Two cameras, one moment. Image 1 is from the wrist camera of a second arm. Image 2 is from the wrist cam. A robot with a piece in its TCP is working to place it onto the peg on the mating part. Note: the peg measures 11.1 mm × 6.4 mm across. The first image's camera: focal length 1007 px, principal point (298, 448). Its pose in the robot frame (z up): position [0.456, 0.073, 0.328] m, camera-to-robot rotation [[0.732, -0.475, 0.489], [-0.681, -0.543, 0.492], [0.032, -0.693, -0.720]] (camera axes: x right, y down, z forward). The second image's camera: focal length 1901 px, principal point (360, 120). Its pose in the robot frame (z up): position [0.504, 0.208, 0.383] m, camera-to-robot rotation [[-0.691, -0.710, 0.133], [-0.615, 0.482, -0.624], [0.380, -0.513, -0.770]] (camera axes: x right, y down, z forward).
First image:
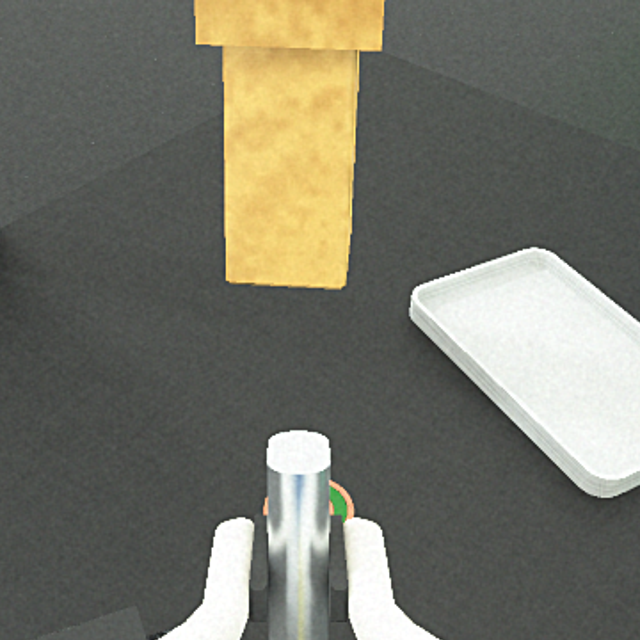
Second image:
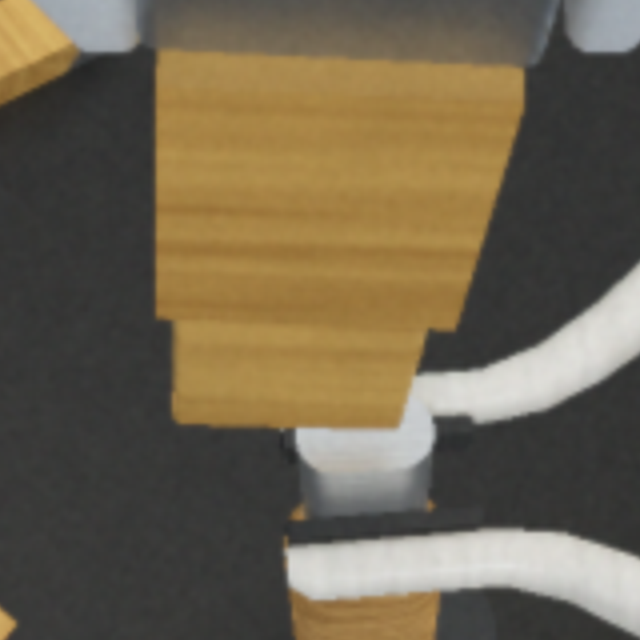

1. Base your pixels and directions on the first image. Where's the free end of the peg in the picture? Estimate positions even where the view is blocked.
(298, 451)
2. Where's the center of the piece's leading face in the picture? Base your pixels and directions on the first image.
(291, 260)
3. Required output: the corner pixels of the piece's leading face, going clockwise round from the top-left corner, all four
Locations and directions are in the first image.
(245, 234), (350, 239), (345, 290), (224, 284)
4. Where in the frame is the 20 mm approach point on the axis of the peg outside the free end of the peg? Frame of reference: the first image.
(298, 260)
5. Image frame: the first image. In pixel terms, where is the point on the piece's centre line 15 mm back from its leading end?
(294, 106)
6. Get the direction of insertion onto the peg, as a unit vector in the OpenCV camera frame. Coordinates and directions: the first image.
[0.00, 0.92, 0.40]
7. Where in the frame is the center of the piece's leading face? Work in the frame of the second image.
(288, 354)
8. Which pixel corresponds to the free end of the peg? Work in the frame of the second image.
(365, 432)
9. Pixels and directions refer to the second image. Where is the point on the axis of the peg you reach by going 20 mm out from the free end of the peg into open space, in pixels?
(365, 332)
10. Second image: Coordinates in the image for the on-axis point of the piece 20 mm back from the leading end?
(307, 220)
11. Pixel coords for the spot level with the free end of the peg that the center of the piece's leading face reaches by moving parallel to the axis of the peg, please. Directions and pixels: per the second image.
(296, 446)
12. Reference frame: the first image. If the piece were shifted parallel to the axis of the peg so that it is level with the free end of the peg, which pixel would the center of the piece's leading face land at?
(292, 431)
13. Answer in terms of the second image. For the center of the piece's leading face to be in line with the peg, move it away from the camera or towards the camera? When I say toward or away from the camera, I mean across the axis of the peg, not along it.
away
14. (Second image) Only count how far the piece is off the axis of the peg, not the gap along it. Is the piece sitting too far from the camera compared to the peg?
No
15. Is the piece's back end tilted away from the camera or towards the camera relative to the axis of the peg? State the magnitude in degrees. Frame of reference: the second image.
2 degrees away
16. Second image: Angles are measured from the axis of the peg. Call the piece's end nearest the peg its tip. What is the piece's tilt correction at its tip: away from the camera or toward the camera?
The tip needs 2° away from the camera.
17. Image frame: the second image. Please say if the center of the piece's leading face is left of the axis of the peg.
yes
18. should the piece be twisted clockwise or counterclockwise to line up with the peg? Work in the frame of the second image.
counterclockwise
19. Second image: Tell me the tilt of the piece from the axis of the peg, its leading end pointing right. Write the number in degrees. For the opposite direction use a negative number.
-5
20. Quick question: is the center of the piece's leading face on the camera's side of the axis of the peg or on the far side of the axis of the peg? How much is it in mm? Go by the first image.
5.5 mm to the far side
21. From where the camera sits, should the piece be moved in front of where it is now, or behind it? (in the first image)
in front
